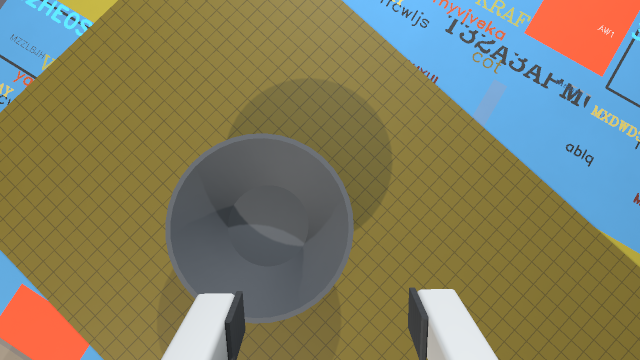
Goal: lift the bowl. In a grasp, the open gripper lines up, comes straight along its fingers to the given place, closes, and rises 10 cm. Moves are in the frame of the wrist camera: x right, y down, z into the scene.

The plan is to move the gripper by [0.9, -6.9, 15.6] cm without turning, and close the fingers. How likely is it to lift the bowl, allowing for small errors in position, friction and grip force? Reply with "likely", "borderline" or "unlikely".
unlikely

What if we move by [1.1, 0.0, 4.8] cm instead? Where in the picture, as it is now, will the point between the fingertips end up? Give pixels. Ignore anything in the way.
[349, 274]

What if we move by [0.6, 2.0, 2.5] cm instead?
[340, 338]
